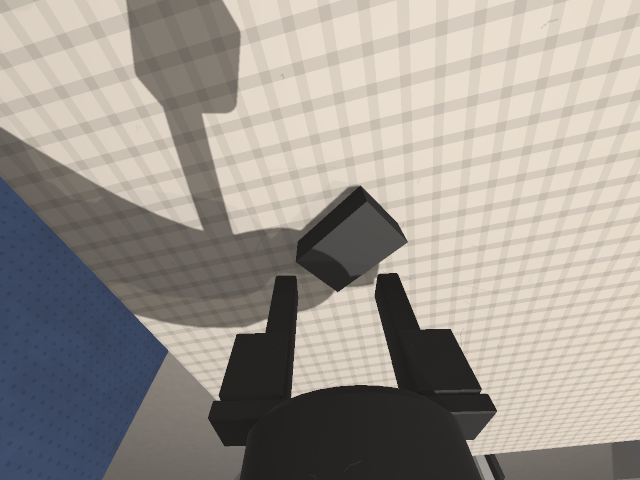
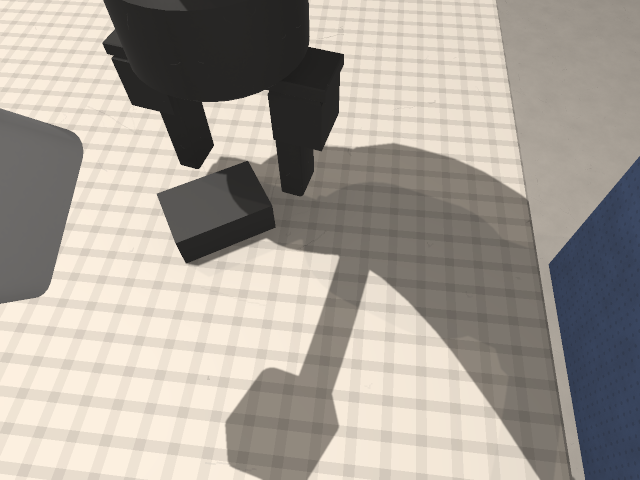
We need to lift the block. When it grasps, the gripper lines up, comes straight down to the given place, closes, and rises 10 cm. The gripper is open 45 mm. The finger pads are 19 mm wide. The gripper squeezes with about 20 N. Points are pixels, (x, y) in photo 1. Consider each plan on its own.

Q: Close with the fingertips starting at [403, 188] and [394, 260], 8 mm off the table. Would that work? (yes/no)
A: no

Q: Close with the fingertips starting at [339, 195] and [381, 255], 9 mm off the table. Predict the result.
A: It's held firmly, and lifts cleanly.

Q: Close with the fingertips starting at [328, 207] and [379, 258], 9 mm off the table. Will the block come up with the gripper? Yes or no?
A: Yes

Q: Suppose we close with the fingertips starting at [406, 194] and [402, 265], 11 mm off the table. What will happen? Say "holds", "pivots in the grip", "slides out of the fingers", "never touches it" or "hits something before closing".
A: slides out of the fingers

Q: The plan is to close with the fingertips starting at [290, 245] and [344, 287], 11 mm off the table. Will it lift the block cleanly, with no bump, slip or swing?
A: Yes

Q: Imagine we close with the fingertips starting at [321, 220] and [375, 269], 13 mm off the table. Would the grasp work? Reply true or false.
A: true

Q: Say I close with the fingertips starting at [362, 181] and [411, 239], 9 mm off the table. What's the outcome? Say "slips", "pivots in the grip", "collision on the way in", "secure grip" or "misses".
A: secure grip

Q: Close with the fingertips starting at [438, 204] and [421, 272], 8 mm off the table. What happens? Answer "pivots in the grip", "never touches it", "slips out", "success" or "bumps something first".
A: never touches it

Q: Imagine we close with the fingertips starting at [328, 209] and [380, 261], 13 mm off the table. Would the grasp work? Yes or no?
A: Yes
